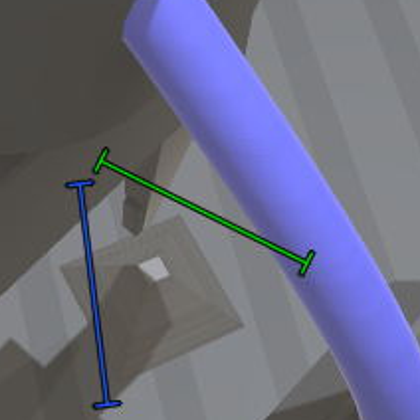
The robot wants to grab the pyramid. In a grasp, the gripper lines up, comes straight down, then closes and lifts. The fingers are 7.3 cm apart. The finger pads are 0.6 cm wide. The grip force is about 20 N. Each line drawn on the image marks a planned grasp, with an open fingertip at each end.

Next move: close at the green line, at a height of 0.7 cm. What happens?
The fingers miss it, and close on air.
